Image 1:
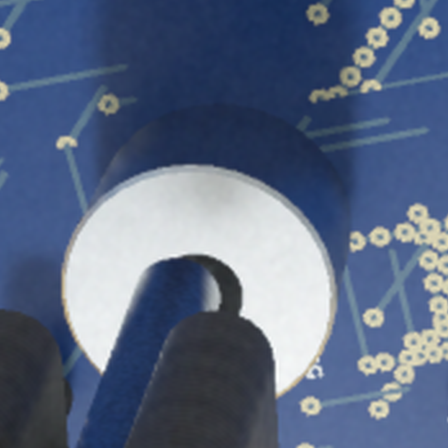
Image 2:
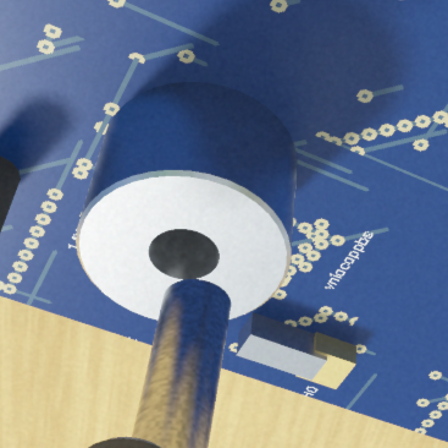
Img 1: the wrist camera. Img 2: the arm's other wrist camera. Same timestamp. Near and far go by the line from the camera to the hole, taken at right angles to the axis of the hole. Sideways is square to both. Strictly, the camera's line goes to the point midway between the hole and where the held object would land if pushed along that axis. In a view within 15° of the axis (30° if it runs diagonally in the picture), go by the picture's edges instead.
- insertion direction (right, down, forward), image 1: [-0.02, -0.35, 0.94]

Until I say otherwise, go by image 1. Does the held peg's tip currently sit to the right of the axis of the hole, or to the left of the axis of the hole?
left
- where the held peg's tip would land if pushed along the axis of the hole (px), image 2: (208, 231)
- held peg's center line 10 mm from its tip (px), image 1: (154, 364)

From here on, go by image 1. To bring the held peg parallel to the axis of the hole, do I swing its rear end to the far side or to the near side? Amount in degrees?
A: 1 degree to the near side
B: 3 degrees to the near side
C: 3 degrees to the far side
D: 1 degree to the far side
B

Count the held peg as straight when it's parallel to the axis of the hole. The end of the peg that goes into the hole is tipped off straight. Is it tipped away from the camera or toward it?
toward
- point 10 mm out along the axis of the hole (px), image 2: (170, 333)

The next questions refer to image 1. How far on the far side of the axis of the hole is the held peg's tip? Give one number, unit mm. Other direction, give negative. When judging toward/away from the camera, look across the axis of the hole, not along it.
-3.7

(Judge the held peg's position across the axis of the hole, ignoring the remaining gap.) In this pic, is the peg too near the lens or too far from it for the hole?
Too near
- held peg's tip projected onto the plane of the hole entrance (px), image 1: (196, 246)
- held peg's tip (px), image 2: (197, 301)
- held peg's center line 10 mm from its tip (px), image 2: (179, 396)
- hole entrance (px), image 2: (184, 254)
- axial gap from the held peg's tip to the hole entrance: 9.0 mm
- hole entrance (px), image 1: (198, 295)
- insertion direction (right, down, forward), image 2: [-0.04, -0.63, 0.78]
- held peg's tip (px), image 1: (177, 295)

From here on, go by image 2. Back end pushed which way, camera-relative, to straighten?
Toward the camera.

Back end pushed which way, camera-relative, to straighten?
Toward the camera.
